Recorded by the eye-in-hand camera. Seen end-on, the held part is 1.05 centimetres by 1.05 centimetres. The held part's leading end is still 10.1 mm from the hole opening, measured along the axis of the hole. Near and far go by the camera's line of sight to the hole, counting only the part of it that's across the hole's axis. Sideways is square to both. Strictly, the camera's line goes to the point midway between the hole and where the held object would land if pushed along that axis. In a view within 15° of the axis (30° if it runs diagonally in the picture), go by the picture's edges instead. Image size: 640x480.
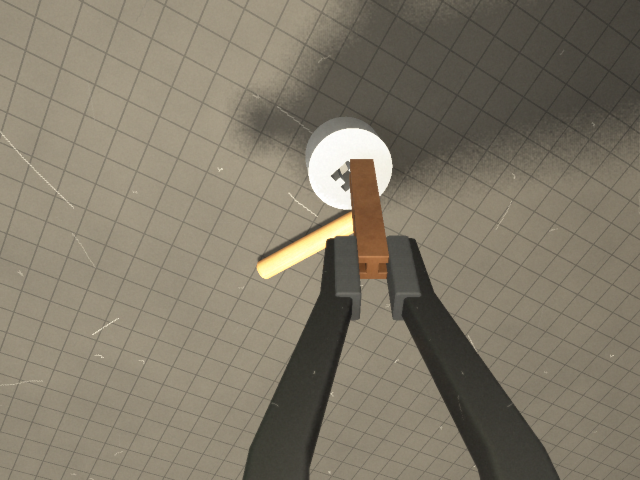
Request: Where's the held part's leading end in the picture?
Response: (361, 169)
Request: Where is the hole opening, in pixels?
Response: (346, 176)
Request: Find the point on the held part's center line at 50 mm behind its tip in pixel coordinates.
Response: (368, 236)
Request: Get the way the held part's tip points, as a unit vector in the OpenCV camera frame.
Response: [0.01, -0.62, 0.79]
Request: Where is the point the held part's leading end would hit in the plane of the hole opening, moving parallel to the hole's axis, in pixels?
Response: (357, 162)
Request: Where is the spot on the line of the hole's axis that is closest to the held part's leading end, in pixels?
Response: (349, 183)
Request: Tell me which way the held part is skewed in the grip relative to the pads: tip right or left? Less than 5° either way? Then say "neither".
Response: neither
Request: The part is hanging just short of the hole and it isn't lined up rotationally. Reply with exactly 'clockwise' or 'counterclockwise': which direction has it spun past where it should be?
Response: clockwise
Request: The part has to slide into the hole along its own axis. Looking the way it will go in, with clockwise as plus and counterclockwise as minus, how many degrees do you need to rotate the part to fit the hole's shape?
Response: -41.7°
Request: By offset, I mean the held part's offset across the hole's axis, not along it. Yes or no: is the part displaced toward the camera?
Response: Yes
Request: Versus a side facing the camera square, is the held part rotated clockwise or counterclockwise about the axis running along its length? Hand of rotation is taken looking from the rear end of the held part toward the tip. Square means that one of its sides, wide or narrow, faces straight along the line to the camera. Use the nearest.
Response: Clockwise
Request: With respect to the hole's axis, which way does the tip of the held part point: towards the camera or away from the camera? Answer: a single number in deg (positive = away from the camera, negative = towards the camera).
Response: -8.6
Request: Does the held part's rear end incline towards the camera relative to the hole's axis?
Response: No
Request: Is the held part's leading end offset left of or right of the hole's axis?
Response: Right
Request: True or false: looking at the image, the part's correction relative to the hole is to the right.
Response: False
